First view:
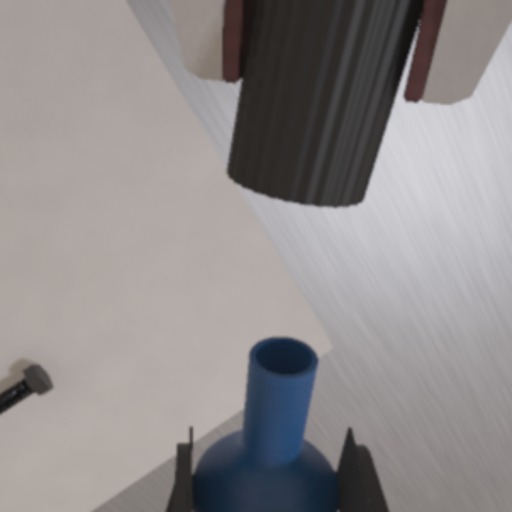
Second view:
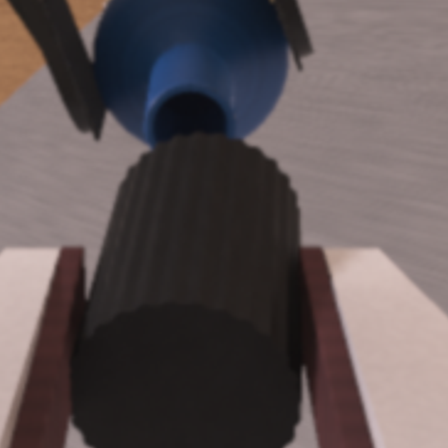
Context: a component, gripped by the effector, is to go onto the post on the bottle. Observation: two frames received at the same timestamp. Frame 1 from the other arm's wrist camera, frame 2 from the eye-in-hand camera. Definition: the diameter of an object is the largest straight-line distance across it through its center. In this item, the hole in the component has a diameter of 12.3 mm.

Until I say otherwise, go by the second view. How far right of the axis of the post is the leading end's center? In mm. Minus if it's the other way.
1.5

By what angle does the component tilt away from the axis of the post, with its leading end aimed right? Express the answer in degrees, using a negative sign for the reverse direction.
5

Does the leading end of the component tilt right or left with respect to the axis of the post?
Right

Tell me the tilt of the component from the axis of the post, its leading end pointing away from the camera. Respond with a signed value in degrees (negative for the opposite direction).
-10

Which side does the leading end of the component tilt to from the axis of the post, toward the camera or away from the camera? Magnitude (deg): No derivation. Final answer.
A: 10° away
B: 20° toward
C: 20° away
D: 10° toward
D
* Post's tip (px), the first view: [283, 356]
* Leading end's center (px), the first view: [294, 184]
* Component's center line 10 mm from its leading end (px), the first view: [317, 89]
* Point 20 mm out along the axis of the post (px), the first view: [301, 230]
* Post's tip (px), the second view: [190, 127]
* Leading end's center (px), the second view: [207, 215]
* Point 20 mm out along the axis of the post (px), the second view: [190, 192]
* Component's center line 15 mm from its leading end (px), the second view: [193, 319]
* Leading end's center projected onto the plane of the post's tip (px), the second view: [204, 127]
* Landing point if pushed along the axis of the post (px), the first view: [273, 354]
